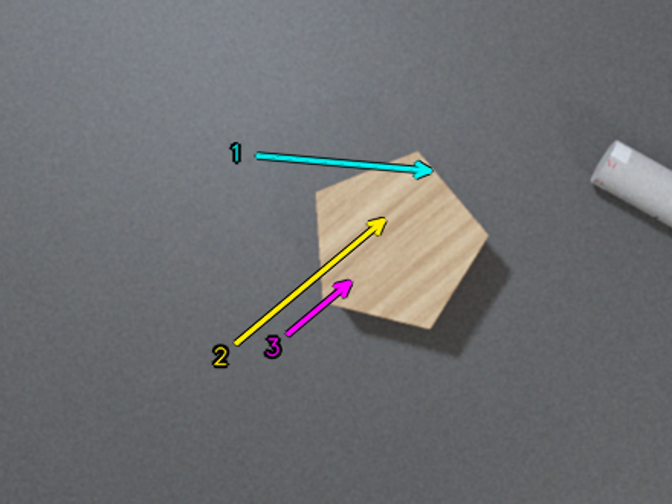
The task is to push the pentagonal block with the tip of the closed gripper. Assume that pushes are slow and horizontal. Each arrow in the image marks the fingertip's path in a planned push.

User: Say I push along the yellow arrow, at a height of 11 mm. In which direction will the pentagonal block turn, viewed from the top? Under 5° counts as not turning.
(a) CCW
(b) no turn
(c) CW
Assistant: c
